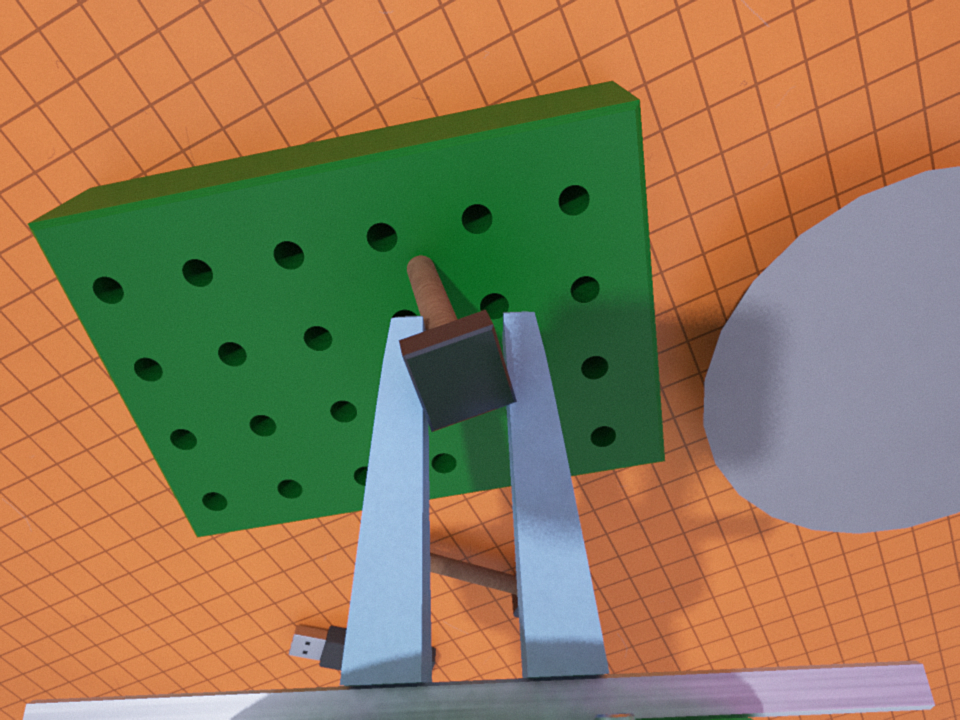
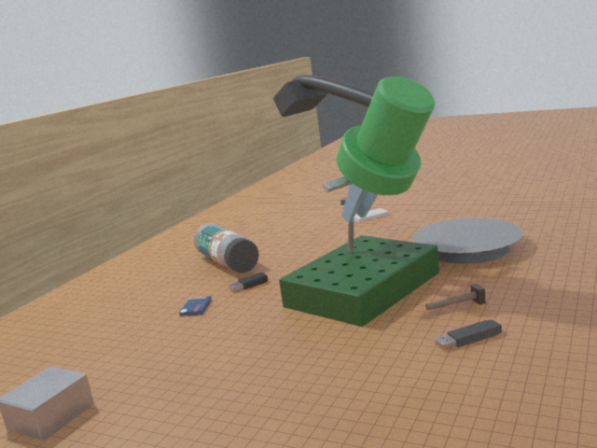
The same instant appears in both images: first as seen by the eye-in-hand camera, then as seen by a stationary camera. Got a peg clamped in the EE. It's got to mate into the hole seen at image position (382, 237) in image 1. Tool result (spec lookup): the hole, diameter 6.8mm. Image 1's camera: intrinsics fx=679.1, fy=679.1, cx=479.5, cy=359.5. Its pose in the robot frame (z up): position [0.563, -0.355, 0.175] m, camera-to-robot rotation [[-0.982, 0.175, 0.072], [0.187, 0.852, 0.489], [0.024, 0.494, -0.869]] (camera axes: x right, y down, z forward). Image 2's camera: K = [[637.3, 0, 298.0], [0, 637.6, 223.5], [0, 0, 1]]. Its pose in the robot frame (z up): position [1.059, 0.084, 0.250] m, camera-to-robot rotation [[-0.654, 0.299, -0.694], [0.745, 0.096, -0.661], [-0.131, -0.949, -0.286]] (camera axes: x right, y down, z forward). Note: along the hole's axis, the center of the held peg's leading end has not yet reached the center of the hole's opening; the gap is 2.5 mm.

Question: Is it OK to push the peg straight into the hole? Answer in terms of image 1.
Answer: No. Tilt the peg's rear end 8.8 degrees to the left and 5.3 degrees further from the camera, pivoting on its tip. Move the peg 10 mm to the left and 4 mm nearer to the camera. Then guide it straight in.
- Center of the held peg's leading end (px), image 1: x=420, y=268
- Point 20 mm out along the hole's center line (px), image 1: x=371, y=272
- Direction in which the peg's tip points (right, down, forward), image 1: [-0.20, -0.44, 0.88]
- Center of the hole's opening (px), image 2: x=341, y=254
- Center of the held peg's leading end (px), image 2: x=351, y=250
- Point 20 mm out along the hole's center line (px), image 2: x=338, y=235
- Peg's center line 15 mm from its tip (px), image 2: x=351, y=236
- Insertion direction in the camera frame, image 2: [0.13, 0.95, 0.29]
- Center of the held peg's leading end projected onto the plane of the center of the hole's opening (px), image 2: x=351, y=253
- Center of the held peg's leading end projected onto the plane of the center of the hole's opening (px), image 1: x=421, y=264
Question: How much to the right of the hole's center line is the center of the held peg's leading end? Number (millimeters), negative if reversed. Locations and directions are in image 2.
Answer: 11
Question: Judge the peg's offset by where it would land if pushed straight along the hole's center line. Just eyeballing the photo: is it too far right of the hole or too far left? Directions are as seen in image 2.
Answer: It's too far right.
